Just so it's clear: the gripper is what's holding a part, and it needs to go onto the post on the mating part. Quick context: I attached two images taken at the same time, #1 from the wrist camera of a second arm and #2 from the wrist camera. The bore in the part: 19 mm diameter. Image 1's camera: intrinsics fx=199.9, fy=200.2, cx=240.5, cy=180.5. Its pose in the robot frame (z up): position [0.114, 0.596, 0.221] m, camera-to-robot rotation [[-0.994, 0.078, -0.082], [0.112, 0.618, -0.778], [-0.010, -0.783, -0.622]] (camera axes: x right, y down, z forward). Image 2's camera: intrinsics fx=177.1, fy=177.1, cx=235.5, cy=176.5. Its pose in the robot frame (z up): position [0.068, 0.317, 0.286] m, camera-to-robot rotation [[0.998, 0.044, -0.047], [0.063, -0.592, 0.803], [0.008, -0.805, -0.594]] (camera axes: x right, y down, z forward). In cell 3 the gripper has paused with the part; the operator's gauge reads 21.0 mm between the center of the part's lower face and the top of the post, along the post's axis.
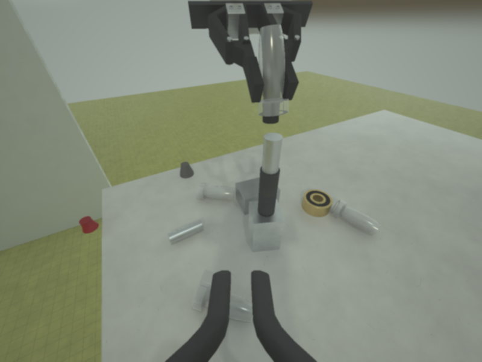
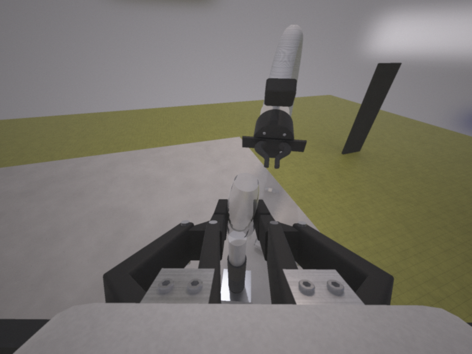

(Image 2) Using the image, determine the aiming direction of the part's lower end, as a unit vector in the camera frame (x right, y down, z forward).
[-0.07, 0.68, 0.73]

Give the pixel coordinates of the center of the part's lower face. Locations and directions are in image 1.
(273, 113)

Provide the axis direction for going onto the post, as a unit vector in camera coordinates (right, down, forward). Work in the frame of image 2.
[-0.01, 0.80, 0.59]

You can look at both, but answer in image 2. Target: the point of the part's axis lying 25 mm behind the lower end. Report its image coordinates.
(240, 214)

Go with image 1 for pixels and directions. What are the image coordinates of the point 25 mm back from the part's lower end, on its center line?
(272, 83)

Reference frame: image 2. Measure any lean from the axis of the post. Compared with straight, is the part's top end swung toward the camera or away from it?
The top end is swung toward the camera.

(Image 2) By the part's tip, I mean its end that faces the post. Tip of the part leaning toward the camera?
No

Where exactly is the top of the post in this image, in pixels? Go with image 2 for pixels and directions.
(237, 237)

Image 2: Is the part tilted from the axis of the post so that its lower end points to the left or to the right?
left

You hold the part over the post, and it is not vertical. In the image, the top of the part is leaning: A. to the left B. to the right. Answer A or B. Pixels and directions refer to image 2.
B

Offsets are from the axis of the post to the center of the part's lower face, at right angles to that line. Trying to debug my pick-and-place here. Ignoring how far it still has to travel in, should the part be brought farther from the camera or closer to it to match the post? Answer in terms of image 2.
Farther

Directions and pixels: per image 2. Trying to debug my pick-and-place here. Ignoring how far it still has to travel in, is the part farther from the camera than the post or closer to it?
Closer

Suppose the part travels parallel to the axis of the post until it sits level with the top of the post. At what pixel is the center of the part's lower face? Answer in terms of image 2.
(237, 242)

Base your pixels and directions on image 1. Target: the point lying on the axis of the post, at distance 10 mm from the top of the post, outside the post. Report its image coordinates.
(274, 126)

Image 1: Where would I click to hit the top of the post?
(273, 136)

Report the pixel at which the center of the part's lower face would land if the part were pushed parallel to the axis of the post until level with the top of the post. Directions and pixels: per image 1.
(271, 134)

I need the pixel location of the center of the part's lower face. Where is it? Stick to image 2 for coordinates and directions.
(237, 229)
